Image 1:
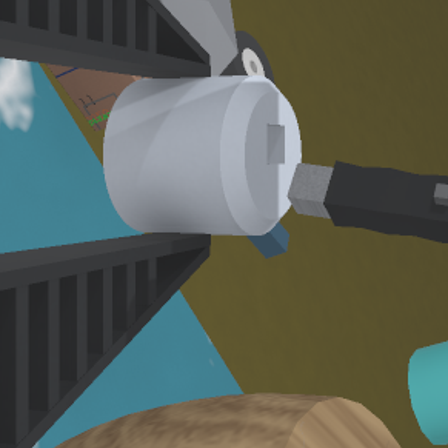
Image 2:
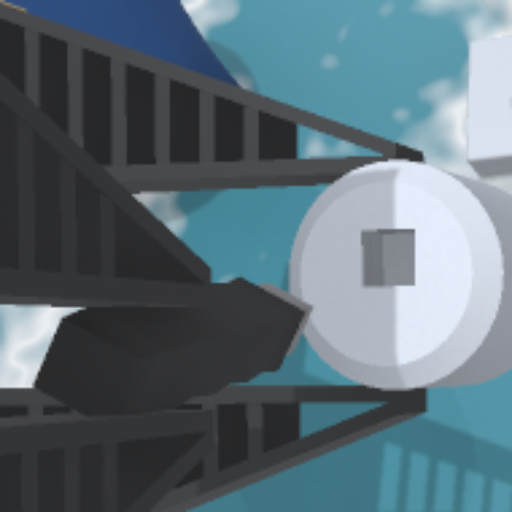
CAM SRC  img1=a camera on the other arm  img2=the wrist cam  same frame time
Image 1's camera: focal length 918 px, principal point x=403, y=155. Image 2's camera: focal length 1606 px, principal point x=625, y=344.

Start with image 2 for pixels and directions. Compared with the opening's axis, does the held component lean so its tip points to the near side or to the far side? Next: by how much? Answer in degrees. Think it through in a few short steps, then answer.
Tip at x=281, y=317
30 mm back along its center line: x=137, y=358
If it were straight, that would be at x=108, y=309
The difference has a component of 30.5 px to the near side
At about 11.37 px/mm, that's 30.5 / 11.37 = 2.7 mm
Its rear end leans asin(2.7 / 30) = 5° that way, so its tip points to the far side
So: 5 degrees to the far side
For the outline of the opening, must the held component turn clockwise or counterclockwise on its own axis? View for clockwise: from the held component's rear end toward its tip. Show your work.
Across its tip, its midline runs from x=270, y=340 to x=292, y=294
Matched to the opening, that would run from x=283, y=343 to x=279, y=291
So it's rolled about 29° clockwise
So: Counterclockwise
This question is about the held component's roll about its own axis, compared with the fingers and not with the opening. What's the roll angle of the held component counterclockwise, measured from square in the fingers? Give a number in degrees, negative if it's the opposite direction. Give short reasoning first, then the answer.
Across its tip, its midline runs from x=270, y=340 to x=292, y=294
Square in the fingers, that would run from x=283, y=343 to x=279, y=291
So it's rolled about 29° clockwise
So: -29
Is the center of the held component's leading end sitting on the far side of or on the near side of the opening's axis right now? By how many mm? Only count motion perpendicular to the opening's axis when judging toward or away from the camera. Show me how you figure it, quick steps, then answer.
Image 2: tip at x=281, y=317, opening at x=388, y=257
Image 1: tip at x=296, y=188, opening at x=276, y=144
Let g be the gap along the axis, d the offset away from image 2's camera, and s the offset downward in image 2
s ≈ 6.8 mm
In image 2 it looks 9.3 mm out along the axis: 0.39 g + 0.92 d - 0.05 s = 9.3
In image 1 it looks 2.7 mm out along the axis: 0.9 g - 0.43 d - 0.05 s = 2.7
Solving: g = 7.0 mm, d = 7.5 mm
So: 7.5 mm to the far side
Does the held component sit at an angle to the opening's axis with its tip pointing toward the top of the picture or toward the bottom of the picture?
Up
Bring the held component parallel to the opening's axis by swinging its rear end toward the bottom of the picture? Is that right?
No
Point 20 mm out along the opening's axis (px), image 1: x=407, y=143
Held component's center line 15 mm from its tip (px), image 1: x=404, y=203
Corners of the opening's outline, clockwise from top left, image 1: x=267, y=124, x=284, y=125, x=284, y=164, x=267, y=164
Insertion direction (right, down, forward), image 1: [-0.95, 0.00, 0.31]
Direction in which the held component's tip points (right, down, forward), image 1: [-0.96, -0.13, 0.23]
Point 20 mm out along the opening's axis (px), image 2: x=299, y=244
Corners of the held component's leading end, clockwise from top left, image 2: x=269, y=282, x=314, y=306, x=293, y=352, x=248, y=328
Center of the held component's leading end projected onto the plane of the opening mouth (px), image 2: x=312, y=319
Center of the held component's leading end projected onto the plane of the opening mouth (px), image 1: x=249, y=187
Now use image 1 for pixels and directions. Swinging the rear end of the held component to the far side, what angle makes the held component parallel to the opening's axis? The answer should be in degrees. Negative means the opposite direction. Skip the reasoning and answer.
-4
